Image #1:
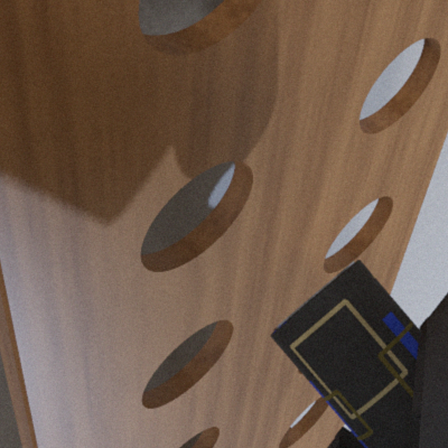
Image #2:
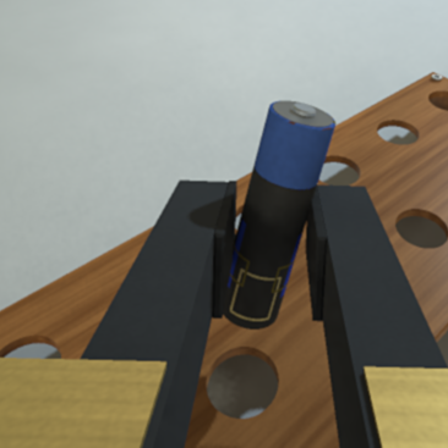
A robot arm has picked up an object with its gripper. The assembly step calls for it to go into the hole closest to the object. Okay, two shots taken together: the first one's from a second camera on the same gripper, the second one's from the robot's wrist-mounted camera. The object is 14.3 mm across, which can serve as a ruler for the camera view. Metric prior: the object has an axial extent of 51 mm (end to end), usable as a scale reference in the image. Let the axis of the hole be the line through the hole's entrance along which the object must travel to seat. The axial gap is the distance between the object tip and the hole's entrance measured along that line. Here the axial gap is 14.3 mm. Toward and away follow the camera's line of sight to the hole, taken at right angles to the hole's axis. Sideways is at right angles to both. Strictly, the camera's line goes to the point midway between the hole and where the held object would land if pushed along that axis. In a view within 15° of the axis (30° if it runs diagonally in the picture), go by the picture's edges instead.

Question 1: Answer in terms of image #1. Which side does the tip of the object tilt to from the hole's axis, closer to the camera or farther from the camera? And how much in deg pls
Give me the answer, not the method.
closer, 17°

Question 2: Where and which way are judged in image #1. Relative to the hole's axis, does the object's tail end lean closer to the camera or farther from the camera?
farther

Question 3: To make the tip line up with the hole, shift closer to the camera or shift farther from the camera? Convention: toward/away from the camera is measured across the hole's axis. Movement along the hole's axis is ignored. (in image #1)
closer

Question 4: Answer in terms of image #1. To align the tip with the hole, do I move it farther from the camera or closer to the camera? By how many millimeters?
closer, 8.7 mm

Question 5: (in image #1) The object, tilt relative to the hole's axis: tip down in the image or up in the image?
up

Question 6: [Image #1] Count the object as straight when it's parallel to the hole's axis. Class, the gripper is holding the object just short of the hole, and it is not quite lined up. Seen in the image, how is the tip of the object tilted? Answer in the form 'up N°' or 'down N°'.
up 7°

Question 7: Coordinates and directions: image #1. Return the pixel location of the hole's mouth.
(199,217)

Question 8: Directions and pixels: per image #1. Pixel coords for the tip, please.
(313,295)

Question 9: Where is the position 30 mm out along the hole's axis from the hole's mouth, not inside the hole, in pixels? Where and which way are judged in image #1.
(381,386)

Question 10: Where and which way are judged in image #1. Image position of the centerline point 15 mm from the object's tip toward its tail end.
(392,387)

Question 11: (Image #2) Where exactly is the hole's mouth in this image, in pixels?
(242,380)

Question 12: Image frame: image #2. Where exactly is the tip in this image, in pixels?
(248,307)

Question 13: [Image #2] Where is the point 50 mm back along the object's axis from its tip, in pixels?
(303,112)

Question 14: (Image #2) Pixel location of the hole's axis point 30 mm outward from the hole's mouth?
(242,297)

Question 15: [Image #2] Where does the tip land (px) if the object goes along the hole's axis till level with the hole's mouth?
(247,344)

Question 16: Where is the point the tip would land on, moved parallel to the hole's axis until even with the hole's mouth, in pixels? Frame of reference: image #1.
(235,223)

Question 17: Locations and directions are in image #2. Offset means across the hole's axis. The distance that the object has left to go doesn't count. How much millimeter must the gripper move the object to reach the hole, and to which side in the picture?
1.2 mm to the left

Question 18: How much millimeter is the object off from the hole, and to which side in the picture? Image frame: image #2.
1.2 mm to the right
